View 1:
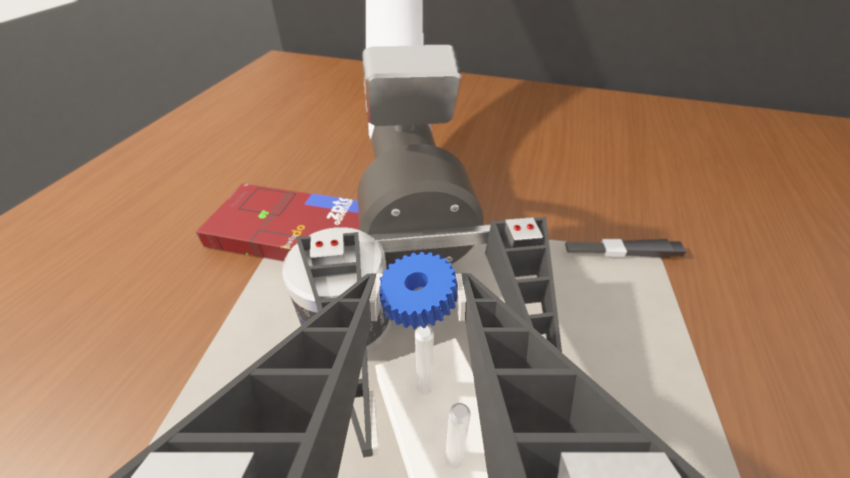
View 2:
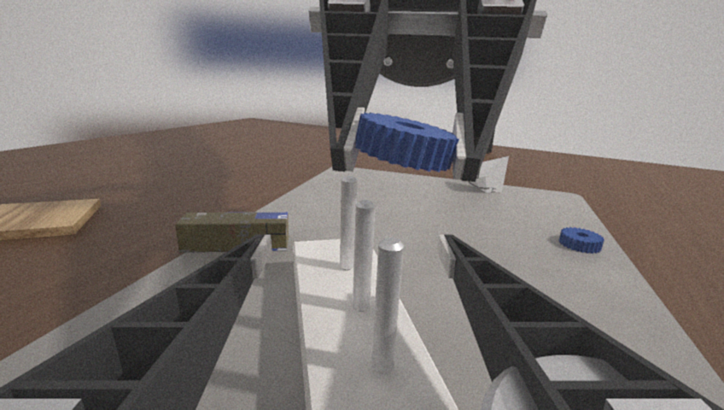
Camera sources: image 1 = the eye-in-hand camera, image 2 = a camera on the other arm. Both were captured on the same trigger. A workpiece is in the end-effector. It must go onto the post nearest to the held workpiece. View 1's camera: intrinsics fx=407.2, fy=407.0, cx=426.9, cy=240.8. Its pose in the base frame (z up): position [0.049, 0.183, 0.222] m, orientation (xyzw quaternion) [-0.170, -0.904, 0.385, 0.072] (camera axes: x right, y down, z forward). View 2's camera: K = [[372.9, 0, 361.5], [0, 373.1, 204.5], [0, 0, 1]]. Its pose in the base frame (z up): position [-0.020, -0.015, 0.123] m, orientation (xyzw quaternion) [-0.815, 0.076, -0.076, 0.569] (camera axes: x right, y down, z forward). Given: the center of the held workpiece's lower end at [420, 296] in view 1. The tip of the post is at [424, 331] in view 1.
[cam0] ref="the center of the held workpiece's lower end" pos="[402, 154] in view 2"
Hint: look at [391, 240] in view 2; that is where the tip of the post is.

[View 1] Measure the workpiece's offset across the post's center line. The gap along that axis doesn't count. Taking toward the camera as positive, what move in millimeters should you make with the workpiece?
-2.3 mm

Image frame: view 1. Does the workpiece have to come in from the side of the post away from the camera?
No

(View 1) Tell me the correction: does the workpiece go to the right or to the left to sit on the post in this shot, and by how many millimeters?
To the right, 1.3 millimeters
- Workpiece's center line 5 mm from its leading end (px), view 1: [418, 288]
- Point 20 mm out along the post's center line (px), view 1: [424, 303]
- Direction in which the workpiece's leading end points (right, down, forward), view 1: [0.18, 0.71, 0.68]
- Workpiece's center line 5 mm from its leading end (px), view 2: [406, 138]
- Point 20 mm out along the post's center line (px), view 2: [395, 180]
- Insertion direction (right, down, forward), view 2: [-0.04, 0.94, 0.34]
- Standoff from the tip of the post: 2.76 cm
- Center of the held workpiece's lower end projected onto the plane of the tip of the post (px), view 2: [395, 238]
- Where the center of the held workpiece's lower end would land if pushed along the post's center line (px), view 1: [421, 336]

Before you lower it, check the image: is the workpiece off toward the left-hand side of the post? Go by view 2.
No

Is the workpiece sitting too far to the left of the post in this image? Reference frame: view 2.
No
